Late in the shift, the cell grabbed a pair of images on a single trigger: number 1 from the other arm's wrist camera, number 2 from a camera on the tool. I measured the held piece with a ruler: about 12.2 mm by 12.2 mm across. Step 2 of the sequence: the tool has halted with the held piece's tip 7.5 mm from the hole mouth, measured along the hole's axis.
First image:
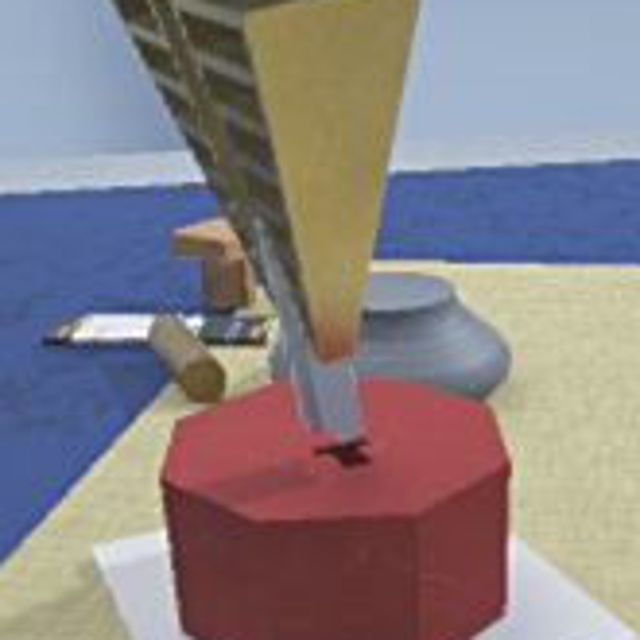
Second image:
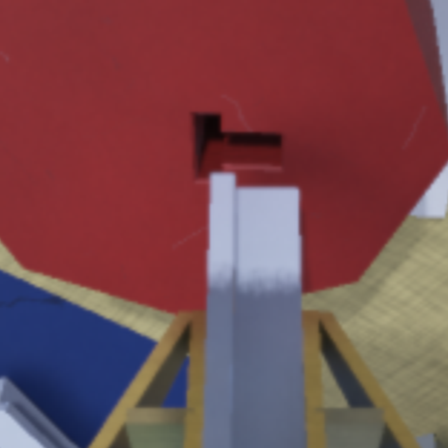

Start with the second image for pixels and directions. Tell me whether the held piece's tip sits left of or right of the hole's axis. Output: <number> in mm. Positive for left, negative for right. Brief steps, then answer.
Tip at [255, 197], hole at [238, 150]
Gap along the axis ≈ 7.5 mm
Pushed straight in, it lands at [257, 164]
Its miss has a component of 20.1 px right
Scale that way ≈ 6.71 px/mm
Offset = 20.1 / 6.71 = 3.0 mm
Answer: -3.0

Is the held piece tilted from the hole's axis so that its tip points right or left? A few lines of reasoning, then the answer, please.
Tip at [255, 197]
30 mm back along its center line: [255, 386]
If it were straight, that would be at [243, 363]
The difference has a component of 13.8 px right
At about 7.99 px/mm, that's 13.8 / 7.99 = 1.7 mm
Its tail end leans asin(1.7 / 30) = 3° that way, so its tip points left
Answer: Left

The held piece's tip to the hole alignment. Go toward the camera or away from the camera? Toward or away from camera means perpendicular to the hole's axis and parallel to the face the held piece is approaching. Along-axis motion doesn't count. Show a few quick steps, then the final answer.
The second image: tip at [255, 197], hole at [238, 150]
The first image: tip at [341, 428], hole at [347, 453]
Let g be the gap along the axis, d the offset away from the second image's camera, and s the offset to the right in the second image
s ≈ 3.0 mm
In the second image it looks 6.5 mm out along the axis: 0.64 g + 0.77 d - 0.01 s = 6.5
In the first image it looks 5.3 mm out along the axis: 0.91 g - 0.14 d - 0.39 s = 5.3
Solving: g = 7.5 mm, d = 2.3 mm
Answer: Toward

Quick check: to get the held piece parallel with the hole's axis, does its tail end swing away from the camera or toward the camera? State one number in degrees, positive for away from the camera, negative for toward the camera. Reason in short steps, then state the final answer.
If it were straight, the held piece would be seen about 43° from end-on
It's seen about 53° from end-on
Its tail end leans 53 - 43 = 10° away from the camera, so its tip points toward the camera
Answer: -10
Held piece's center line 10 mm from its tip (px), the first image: [332, 387]
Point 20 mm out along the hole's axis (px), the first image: [343, 366]
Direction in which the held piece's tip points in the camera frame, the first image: [0.16, 0.81, 0.57]
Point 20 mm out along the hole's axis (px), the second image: [229, 247]
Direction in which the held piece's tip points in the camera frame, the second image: [0.00, -0.84, 0.54]
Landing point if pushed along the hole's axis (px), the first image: [342, 460]

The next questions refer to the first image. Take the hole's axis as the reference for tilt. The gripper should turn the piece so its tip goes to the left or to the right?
So the tip goes to the left.

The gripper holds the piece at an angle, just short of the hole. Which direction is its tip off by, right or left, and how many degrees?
Right, 8 degrees
